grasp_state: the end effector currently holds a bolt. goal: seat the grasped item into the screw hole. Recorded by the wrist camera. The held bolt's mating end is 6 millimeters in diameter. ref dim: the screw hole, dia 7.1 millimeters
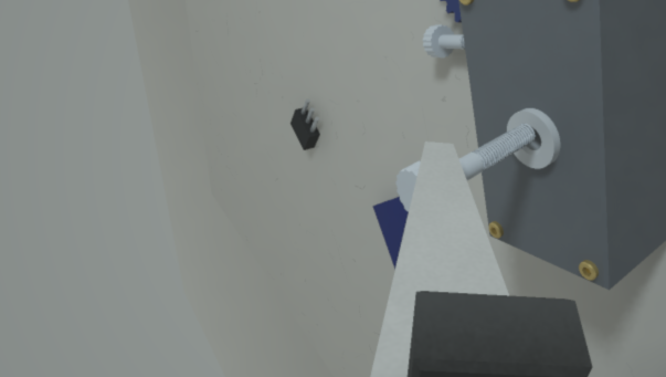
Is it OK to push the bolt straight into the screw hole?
No. Tilt the bolt's back end 3 degrees up in the image, pivoting on its tip. Shift the bolt 2.2 mm down in the image and 2.6 mm farther from the camera. Then slide it straight in.
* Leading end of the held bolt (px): (526, 132)
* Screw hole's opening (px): (529, 140)
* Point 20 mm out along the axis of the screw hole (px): (479, 165)
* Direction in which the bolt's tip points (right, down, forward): [0.73, -0.38, 0.57]
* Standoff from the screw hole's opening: 2.0 mm
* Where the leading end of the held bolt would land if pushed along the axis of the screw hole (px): (531, 130)
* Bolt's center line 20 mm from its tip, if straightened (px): (475, 158)
